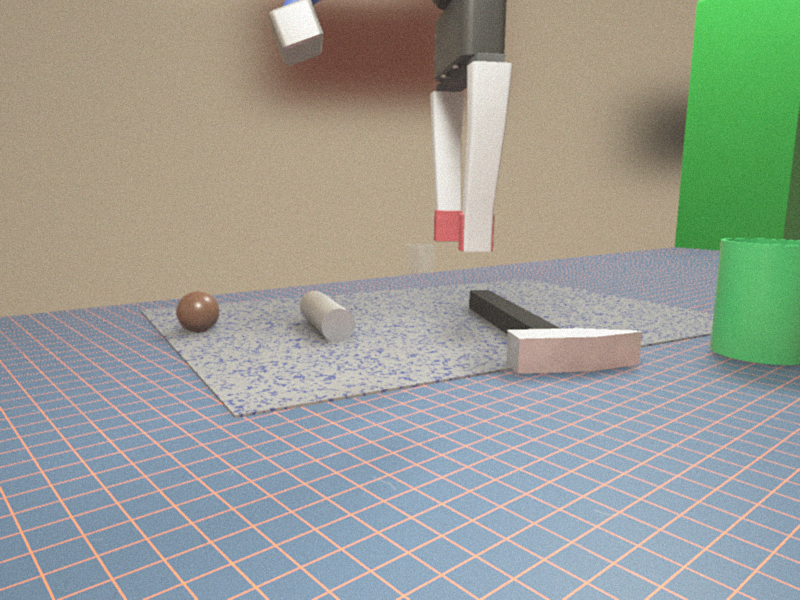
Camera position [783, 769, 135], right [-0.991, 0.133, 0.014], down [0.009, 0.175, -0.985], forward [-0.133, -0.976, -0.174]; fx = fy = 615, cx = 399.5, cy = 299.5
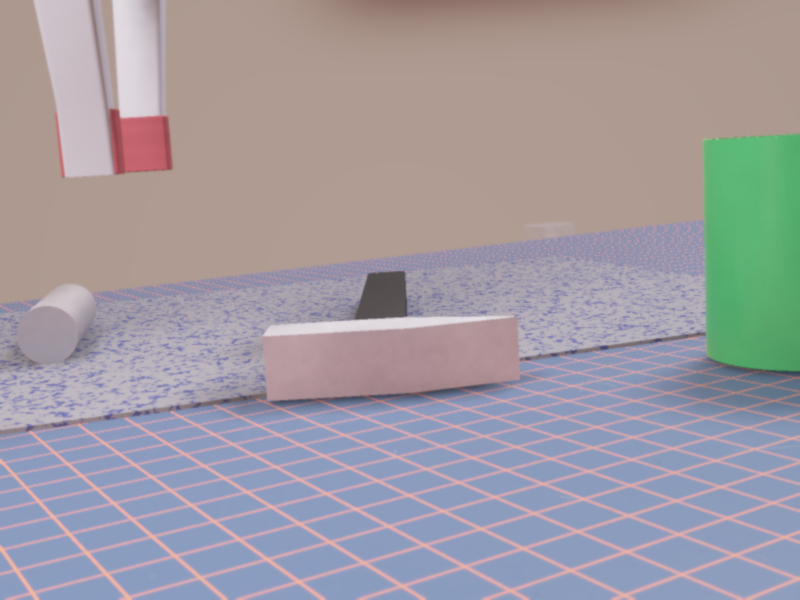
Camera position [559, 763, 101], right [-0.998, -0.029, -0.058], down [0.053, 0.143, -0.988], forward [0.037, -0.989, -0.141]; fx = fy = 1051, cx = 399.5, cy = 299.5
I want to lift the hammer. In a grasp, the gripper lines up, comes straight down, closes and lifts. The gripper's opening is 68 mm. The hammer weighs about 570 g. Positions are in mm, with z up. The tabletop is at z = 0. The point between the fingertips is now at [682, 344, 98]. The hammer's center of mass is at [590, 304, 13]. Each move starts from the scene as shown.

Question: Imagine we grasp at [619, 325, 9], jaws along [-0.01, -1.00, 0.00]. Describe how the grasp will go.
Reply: It's held firmly, and lifts cleanly.

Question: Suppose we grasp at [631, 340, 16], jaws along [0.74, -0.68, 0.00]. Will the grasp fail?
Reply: Yes.

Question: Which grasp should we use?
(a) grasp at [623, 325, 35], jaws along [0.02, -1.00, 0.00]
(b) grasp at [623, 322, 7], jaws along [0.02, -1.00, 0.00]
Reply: (b)
